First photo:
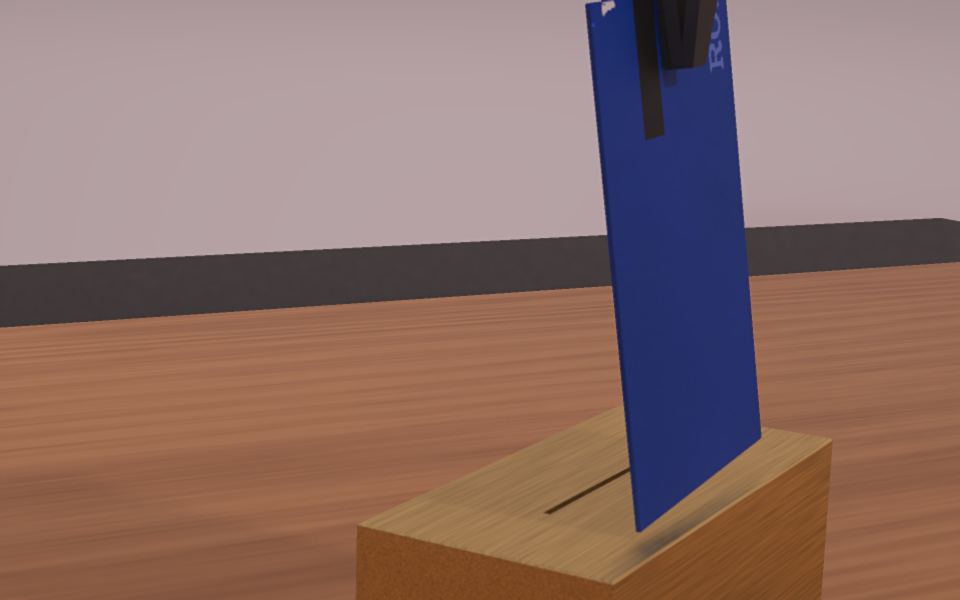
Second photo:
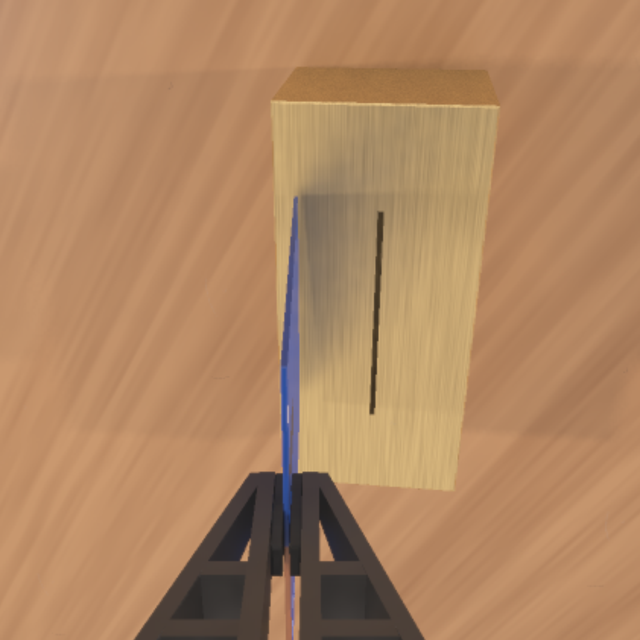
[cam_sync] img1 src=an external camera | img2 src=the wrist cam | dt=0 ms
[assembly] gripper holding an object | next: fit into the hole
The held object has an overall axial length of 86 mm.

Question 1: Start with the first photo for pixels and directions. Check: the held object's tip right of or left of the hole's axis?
right
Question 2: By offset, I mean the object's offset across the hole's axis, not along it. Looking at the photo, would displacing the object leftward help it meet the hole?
Yes
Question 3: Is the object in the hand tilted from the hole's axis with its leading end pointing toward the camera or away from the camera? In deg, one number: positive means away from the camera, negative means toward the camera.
+1
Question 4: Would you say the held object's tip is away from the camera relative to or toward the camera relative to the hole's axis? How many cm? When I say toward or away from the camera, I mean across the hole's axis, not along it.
toward, 1.1 cm
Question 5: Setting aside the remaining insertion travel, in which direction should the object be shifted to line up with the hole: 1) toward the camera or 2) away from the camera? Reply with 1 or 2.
2
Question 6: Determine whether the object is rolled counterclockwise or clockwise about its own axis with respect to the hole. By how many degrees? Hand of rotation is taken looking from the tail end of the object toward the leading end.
0°
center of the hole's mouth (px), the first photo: (616, 476)
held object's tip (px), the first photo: (703, 482)
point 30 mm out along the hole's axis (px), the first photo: (624, 317)
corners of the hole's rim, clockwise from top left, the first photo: (545, 511), (671, 444), (678, 445), (552, 513)
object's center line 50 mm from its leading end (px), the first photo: (679, 204)
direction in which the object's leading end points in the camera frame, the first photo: [0.11, 0.98, 0.18]
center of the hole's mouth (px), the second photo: (376, 320)
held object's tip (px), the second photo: (297, 309)
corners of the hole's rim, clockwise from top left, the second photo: (377, 215), (383, 215), (374, 412), (369, 411)
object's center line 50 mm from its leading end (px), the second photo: (292, 413)
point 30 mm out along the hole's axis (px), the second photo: (368, 385)
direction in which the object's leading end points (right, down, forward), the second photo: [0.00, -0.47, 0.88]
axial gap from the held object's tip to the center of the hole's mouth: 0.3 cm
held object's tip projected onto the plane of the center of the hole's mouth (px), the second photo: (298, 304)
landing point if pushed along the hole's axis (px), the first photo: (702, 499)
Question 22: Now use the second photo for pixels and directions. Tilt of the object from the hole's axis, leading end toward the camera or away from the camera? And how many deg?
away, 5°
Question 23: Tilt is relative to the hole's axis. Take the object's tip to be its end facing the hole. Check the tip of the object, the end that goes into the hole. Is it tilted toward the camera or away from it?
Away from it
